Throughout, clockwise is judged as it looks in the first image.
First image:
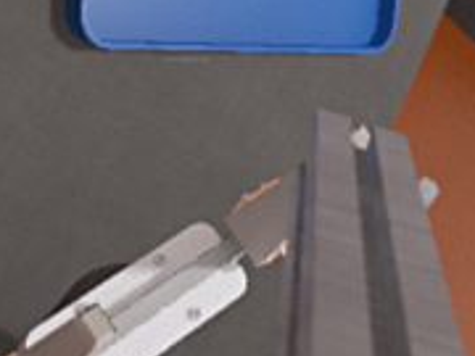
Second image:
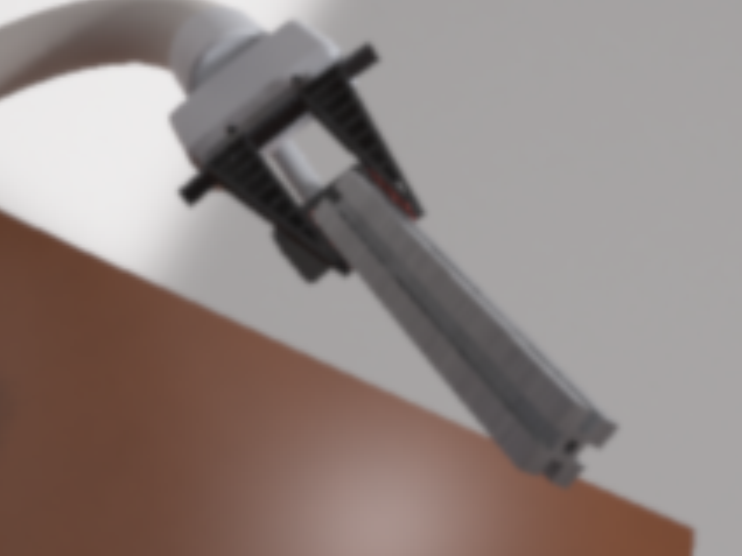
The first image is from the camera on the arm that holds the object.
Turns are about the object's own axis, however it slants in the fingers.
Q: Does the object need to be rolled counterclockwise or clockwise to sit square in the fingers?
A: counterclockwise
